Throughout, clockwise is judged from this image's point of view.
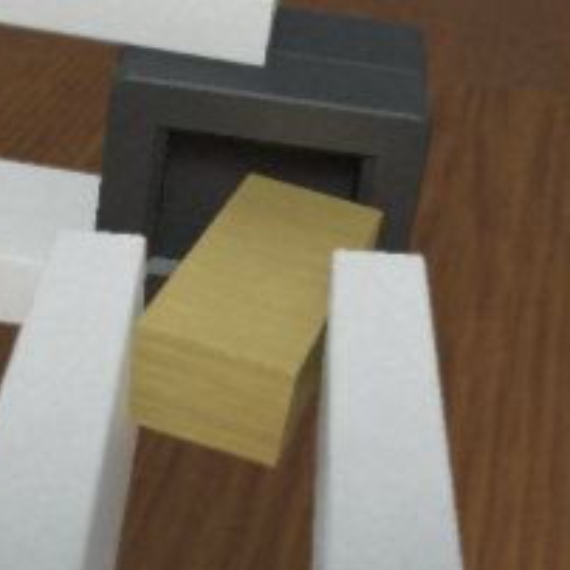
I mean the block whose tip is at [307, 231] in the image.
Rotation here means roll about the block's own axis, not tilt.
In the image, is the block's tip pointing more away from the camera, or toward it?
Away
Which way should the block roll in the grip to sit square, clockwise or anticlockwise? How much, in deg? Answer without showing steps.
8 degrees anticlockwise
